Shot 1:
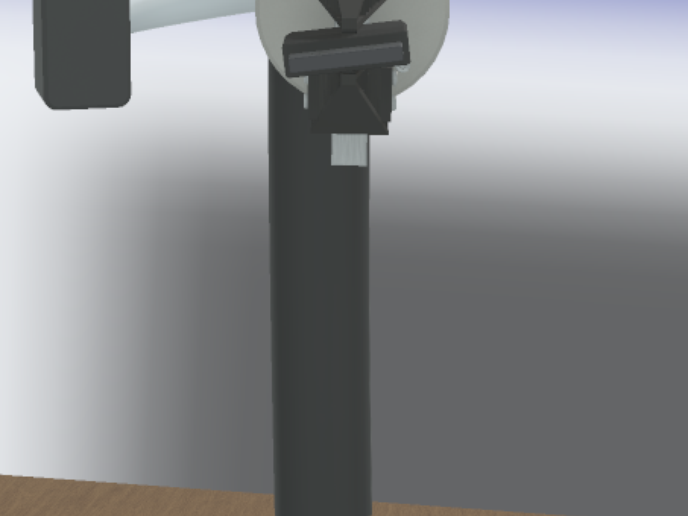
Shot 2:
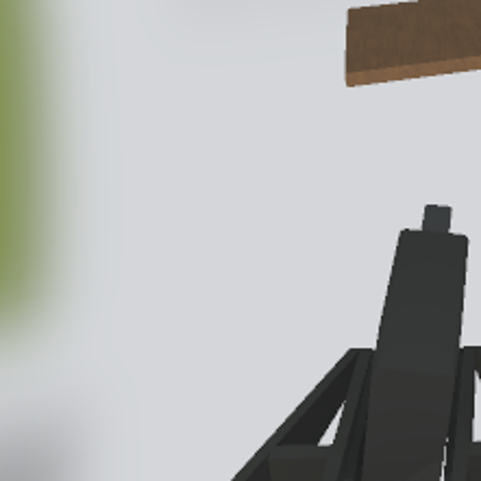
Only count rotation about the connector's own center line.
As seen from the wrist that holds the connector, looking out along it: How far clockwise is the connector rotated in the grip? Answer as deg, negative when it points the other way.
7.9
